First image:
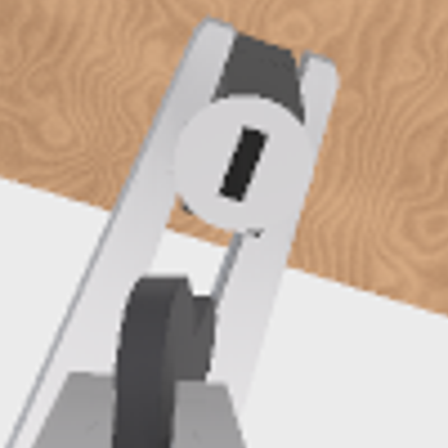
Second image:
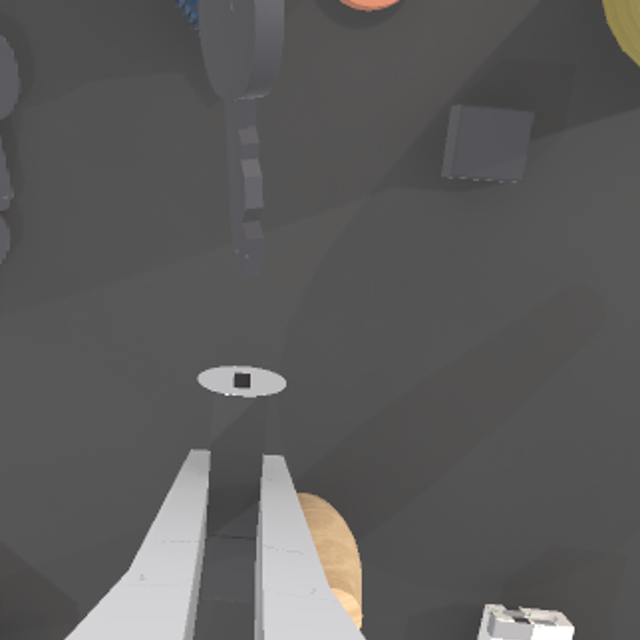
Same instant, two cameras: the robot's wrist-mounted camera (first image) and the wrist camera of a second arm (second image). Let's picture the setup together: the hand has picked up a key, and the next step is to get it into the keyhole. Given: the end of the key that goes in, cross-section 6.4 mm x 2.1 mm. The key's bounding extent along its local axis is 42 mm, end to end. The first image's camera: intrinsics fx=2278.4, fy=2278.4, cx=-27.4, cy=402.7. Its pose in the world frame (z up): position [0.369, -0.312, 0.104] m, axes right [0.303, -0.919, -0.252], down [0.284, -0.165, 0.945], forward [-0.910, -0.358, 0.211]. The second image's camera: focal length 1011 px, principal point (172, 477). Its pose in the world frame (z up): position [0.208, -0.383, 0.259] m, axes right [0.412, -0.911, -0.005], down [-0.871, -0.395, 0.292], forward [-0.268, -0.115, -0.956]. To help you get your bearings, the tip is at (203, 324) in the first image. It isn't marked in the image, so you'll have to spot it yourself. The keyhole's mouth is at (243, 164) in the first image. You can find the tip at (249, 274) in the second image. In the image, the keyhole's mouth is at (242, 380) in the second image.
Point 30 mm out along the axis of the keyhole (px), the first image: (248, 253)
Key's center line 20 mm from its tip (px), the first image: (174, 391)
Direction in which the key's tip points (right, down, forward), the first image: [0.20, -0.28, 0.94]
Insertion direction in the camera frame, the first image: [0.10, -0.33, 0.94]
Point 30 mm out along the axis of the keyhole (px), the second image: (258, 156)
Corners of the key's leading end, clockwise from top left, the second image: (239, 274), (255, 272), (260, 275), (244, 277)
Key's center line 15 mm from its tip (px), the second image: (243, 147)
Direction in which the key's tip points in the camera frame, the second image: [0.08, 0.91, 0.40]
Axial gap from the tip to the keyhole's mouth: 17 mm
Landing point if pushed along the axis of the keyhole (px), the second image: (240, 406)
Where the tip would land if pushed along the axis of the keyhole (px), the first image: (203, 268)

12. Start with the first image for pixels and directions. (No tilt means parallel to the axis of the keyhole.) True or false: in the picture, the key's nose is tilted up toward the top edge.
False

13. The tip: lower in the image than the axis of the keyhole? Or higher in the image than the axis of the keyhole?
Lower

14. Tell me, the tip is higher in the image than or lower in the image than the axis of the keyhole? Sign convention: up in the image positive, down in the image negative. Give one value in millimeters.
-10

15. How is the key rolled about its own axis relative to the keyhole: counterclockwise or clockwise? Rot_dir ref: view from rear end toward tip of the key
Counterclockwise
